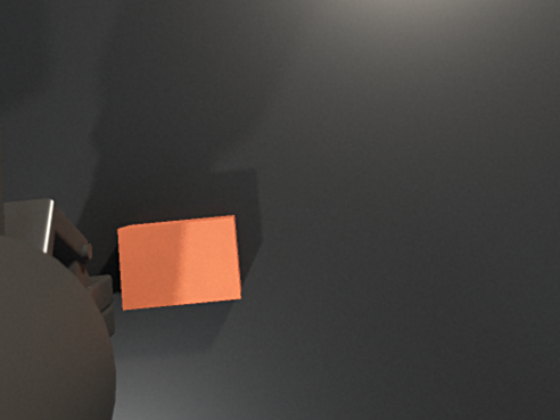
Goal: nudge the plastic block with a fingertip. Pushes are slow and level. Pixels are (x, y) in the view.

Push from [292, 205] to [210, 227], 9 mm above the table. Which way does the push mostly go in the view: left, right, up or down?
left

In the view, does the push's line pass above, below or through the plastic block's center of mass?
Above it

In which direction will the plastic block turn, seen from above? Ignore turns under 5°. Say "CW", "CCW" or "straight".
CCW
